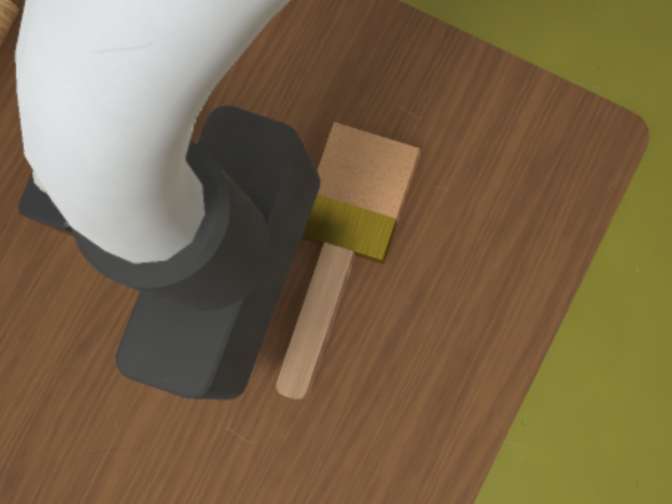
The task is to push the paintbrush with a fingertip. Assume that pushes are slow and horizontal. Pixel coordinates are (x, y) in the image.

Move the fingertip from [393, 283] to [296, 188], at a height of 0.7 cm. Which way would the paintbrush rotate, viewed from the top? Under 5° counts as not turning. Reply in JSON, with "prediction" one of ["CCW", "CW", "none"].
{"prediction": "CW"}
